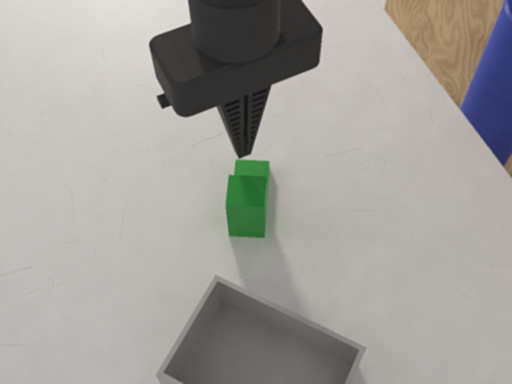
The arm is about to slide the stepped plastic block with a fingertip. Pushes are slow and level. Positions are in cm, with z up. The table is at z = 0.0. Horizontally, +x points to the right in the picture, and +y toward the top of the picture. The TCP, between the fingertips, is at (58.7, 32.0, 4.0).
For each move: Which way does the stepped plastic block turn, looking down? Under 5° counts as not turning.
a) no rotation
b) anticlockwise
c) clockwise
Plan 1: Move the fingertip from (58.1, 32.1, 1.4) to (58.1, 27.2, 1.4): b
